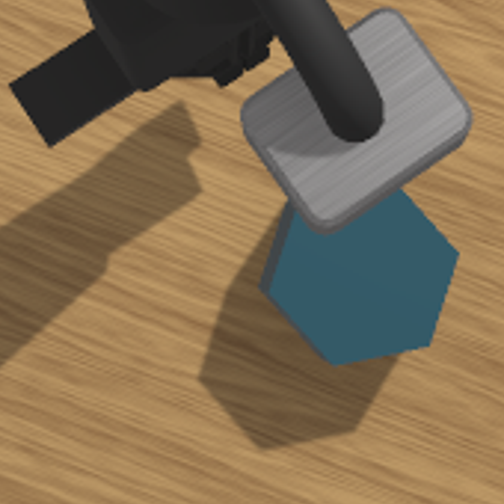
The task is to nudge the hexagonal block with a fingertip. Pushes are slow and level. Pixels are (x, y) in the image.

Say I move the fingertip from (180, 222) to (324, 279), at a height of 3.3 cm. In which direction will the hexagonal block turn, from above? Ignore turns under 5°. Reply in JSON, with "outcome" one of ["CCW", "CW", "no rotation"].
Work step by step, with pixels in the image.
In the image, it goes mostly right.
The center of mass is at (356, 271). Projected to the push's height, it's at (361, 272).
The push's line passes below the center of mass.
Pushing right, below the center of mass, turns it counterclockwise.
Answer: {"outcome": "CCW"}
